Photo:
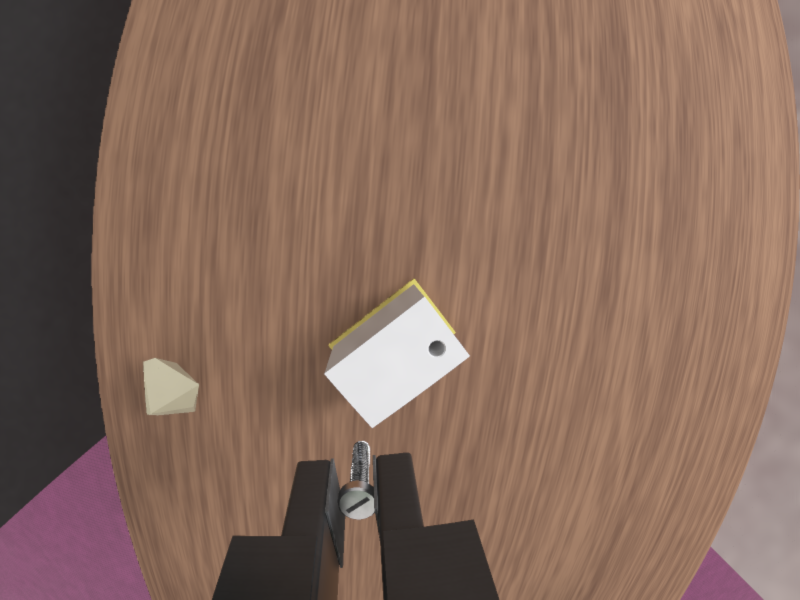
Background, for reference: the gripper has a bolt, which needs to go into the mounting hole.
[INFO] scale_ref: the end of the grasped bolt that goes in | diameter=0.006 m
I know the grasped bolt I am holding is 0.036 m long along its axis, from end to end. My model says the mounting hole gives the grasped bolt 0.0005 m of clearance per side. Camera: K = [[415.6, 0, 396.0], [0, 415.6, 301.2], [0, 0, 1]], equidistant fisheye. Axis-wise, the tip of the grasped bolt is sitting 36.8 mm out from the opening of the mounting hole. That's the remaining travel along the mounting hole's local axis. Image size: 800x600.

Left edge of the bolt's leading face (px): [353, 448]
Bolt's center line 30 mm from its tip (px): [358, 492]
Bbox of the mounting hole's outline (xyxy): [428, 340, 444, 356]
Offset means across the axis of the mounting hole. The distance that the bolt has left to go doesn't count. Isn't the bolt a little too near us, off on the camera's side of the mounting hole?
No
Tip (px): [361, 447]
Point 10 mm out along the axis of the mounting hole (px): [440, 355]
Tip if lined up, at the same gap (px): [452, 377]
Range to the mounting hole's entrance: 17.8 cm
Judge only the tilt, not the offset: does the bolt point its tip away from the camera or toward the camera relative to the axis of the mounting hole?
Away
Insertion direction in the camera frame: [-0.06, -0.16, 0.99]
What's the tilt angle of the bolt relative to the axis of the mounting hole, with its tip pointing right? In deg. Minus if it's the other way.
0
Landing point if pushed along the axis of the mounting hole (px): [363, 406]
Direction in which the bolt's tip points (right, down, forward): [-0.05, -0.12, 0.99]
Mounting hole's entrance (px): [436, 348]
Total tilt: 2°
